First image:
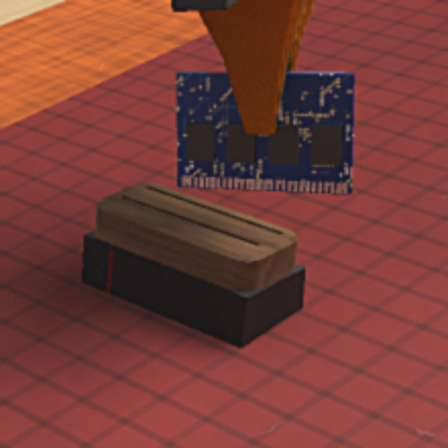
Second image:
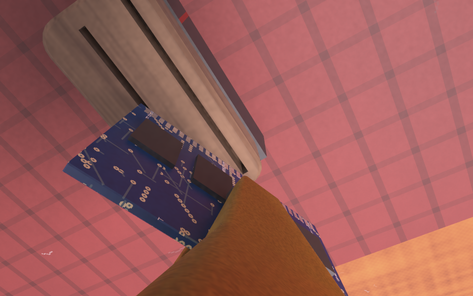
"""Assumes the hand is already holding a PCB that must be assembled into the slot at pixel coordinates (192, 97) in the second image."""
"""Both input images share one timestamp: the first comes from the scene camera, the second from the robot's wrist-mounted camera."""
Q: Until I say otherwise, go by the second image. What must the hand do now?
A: Tilt the PCB's tail end 2° to the right and 8° away from the viewer, pivoting on its leading end. Twist it 21° clockwise, as seen from its tail end. Move the PCB 10.4 mm to the left and 16.5 mm toward the viewer. Then guide it straight in.
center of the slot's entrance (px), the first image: (211, 209)
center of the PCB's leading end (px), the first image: (262, 190)
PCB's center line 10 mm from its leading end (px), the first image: (262, 161)
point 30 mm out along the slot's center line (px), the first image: (219, 129)
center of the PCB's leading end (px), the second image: (232, 171)
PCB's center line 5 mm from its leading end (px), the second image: (233, 178)
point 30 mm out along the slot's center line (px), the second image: (186, 144)
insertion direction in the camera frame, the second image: [-0.07, -0.45, 0.89]
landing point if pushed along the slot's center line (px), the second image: (229, 149)
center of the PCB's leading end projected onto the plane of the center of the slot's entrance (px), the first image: (258, 225)

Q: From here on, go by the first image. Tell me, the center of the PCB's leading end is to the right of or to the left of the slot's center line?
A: right

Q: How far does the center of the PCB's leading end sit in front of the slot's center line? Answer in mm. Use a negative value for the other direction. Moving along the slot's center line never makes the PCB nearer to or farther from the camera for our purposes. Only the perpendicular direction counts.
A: 10.7

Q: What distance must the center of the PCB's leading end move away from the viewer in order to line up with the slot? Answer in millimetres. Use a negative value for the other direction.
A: 10.7
